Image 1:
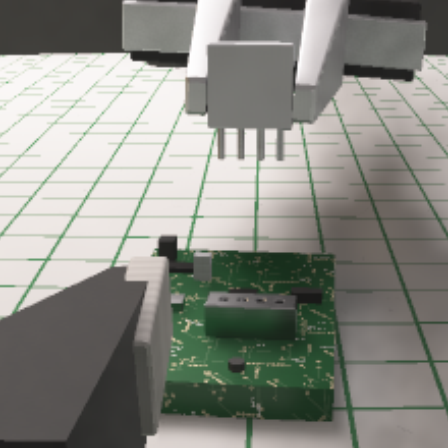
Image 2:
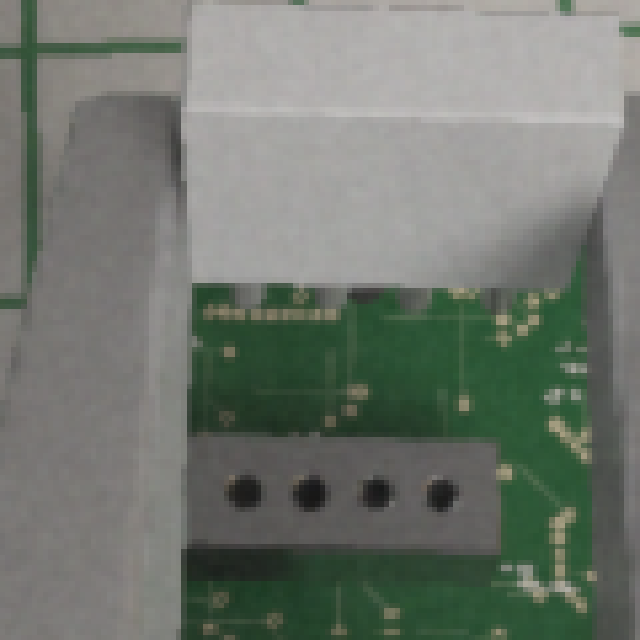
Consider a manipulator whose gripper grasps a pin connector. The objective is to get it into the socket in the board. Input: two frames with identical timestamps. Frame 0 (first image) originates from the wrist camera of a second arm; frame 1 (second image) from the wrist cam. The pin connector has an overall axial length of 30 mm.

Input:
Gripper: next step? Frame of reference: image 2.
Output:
It's lined up and straight, so guide it straight in.
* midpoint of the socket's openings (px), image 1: (251, 299)
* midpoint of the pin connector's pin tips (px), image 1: (250, 159)
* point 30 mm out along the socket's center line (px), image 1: (251, 194)
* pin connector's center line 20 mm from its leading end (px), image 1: (250, 82)
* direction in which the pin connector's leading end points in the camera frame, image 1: [0.00, 0.95, 0.30]
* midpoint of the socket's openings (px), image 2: (343, 492)
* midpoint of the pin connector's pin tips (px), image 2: (372, 296)
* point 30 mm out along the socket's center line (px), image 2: (360, 352)
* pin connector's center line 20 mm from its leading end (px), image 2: (391, 151)
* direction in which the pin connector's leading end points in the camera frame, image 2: [-0.06, 0.38, 0.92]
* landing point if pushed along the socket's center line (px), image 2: (347, 492)
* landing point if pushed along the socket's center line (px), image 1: (250, 299)
